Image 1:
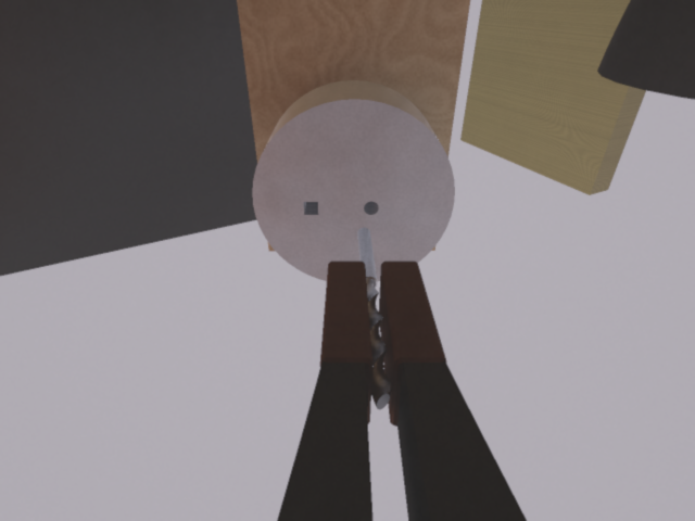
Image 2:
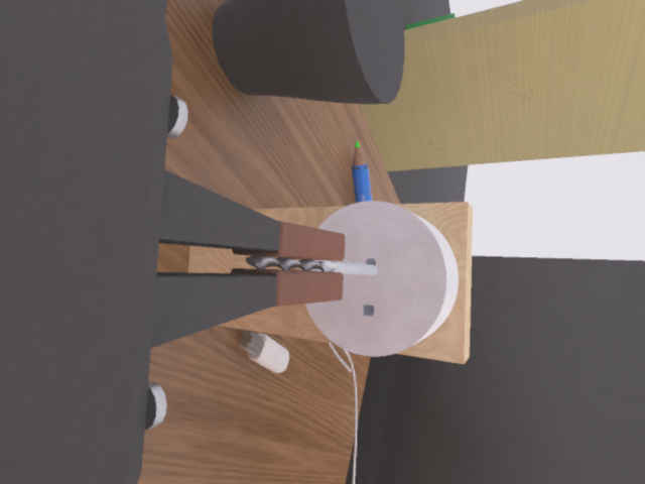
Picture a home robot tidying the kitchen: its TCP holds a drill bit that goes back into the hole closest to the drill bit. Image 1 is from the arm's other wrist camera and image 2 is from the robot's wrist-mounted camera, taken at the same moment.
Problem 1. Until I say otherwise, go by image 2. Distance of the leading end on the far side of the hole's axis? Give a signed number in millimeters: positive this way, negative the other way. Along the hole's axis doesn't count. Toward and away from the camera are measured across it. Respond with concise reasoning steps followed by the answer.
Image 2: leading end at (373, 270), hole at (370, 263)
Image 1: leading end at (363, 232), hole at (371, 208)
Let g be the gap along the axis, d the offset away from image 2's camera, and s the offset downward in image 2
s ≈ 2.2 mm
In image 2 it looks -1.2 mm out along the axis: 0.36 g + 0.93 d - 0.02 s = -1.2
In image 1 it looks 6.4 mm out along the axis: 0.45 g - 0.88 d - 0.13 s = 6.4
Solving: g = 7.1 mm, d = -4.0 mm
=> -4.0

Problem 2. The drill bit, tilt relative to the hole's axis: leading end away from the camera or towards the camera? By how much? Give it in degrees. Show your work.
Leading end at (373, 270)
50 mm back along its center line: (279, 263)
If it were straight, that would be at (296, 266)
The difference has a component of 17.3 px away from the camera
At about 3.6 px/mm, that's 17.3 / 3.6 = 4.8 mm
Its back end leans asin(4.8 / 50) = 6° that way, so its leading end points towards the camera
=> towards, 6°
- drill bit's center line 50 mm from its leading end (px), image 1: (378, 357)
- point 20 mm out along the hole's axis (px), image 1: (375, 245)
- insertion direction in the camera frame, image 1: [0.00, -0.56, 0.83]
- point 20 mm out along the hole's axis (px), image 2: (347, 261)
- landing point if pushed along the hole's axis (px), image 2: (380, 270)
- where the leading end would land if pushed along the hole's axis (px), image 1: (363, 220)
